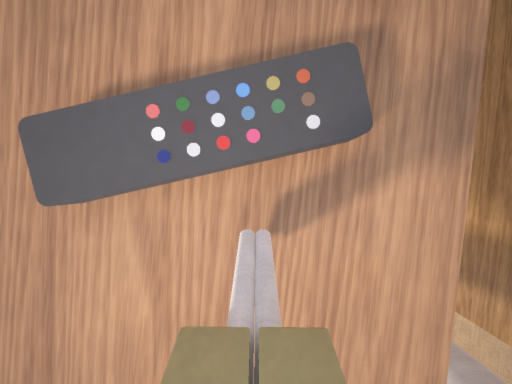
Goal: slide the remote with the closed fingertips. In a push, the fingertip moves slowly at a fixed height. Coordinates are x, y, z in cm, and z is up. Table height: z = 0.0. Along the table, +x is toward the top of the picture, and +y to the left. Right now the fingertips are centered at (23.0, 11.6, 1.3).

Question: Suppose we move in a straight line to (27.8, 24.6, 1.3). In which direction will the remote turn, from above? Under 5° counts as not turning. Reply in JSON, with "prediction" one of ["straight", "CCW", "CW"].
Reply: {"prediction": "CW"}

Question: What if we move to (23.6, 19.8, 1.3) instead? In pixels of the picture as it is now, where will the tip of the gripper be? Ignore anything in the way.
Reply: (109, 234)

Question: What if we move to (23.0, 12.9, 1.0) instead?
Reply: (232, 243)

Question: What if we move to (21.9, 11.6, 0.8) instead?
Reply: (255, 261)
